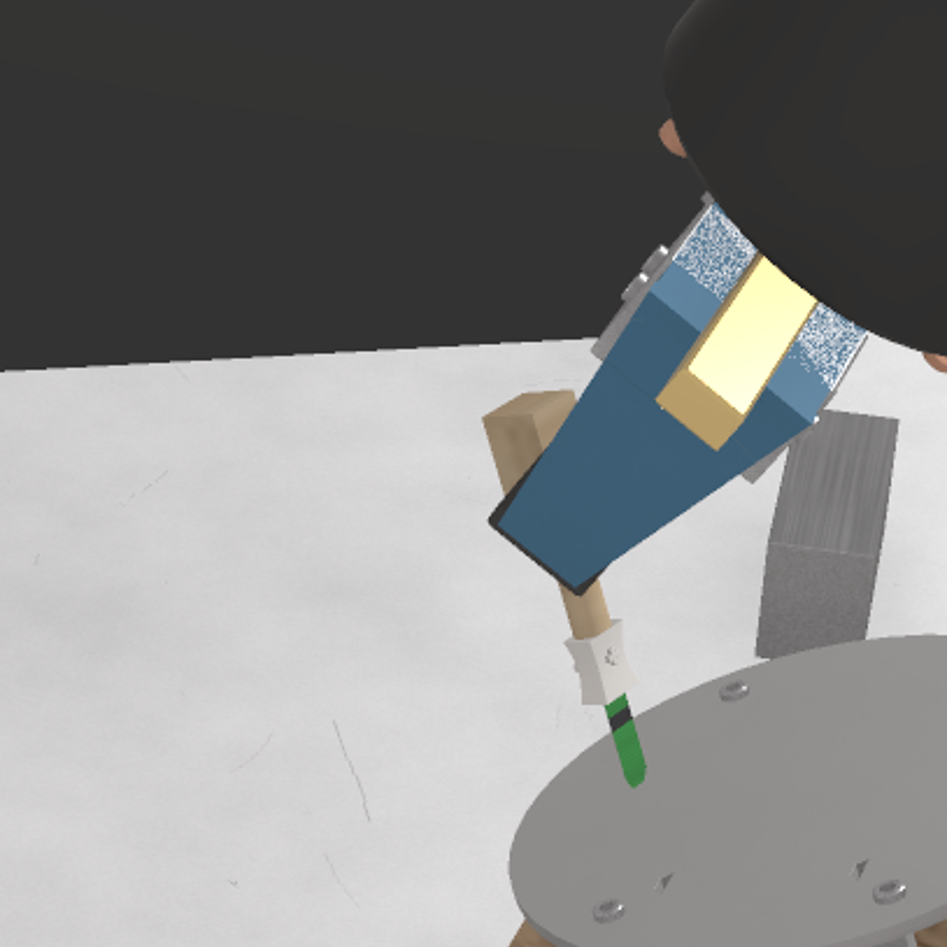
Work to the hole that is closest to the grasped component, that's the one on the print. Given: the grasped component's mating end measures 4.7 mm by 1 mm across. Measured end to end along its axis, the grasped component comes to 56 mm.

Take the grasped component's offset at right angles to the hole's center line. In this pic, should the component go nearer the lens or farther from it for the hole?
Nearer
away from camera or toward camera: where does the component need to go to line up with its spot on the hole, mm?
toward camera, 1.4 mm
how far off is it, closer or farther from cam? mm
farther, 1.4 mm
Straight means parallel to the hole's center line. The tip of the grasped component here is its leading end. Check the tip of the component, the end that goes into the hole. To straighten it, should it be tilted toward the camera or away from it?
Away from it
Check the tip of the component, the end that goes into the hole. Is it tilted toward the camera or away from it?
Toward the camera
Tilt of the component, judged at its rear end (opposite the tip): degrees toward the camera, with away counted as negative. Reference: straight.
-7.0°
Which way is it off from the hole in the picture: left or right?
Right
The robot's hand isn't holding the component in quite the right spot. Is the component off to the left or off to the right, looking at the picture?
It's off to the right.
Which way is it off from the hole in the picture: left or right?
Right
